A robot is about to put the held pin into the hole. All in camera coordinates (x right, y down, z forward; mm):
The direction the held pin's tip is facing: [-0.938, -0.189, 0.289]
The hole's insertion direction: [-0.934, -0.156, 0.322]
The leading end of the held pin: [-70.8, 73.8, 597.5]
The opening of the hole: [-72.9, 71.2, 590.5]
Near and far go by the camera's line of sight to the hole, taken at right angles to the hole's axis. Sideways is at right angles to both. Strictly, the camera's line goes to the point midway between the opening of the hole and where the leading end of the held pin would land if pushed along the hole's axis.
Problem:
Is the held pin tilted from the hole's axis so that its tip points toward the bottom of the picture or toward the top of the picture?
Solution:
Up
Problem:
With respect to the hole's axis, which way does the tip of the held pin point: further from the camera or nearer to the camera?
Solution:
Nearer
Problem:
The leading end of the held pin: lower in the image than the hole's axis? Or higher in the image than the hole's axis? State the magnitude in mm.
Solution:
1.0 mm lower
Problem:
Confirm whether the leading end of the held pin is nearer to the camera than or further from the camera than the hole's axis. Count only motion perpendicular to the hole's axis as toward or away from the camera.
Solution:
Further
